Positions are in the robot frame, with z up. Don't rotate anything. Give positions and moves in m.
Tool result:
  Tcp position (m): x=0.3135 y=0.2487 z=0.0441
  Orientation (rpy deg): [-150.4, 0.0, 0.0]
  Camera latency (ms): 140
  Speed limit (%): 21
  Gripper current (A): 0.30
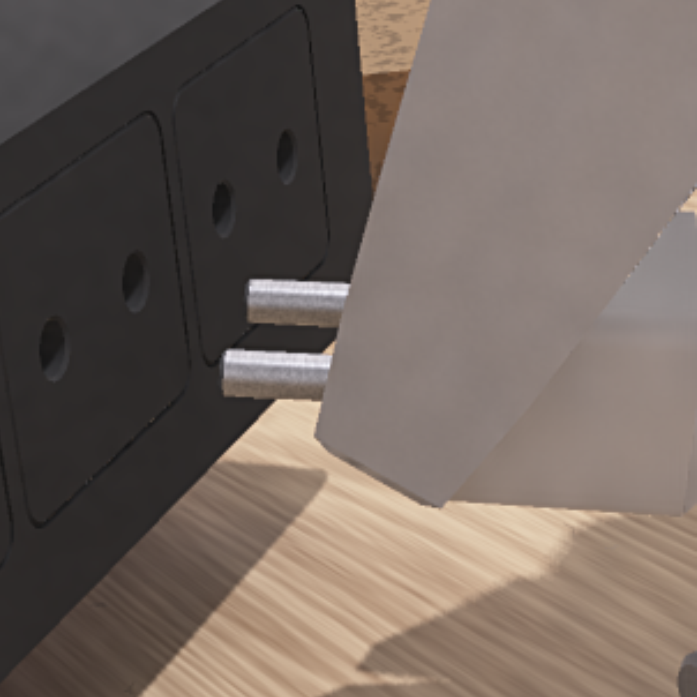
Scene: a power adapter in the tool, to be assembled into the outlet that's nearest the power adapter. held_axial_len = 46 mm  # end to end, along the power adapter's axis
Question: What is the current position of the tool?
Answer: x=0.3135 y=0.2487 z=0.0441
